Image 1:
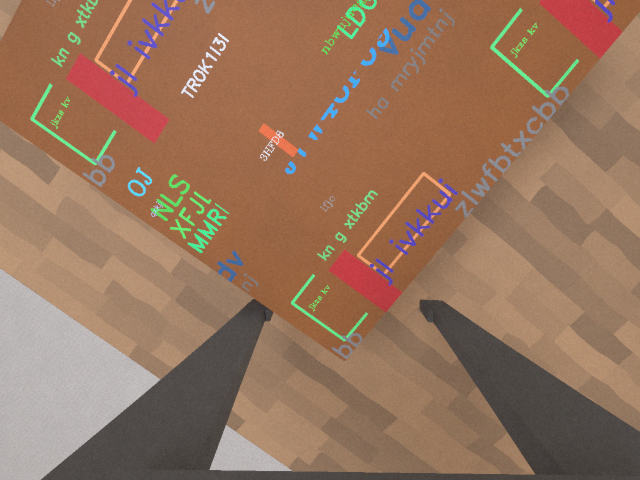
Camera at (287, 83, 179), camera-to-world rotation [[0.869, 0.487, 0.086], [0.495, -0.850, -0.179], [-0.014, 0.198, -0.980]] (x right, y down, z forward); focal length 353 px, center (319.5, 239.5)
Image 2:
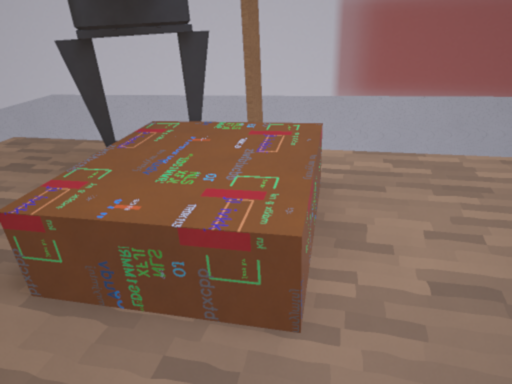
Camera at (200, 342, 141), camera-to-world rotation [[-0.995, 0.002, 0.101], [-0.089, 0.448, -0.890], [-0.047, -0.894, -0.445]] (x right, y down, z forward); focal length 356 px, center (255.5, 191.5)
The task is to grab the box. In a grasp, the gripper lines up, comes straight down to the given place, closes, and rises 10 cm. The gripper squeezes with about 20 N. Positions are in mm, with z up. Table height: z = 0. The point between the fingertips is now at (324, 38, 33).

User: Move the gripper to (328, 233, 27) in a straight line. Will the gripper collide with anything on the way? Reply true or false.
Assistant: true
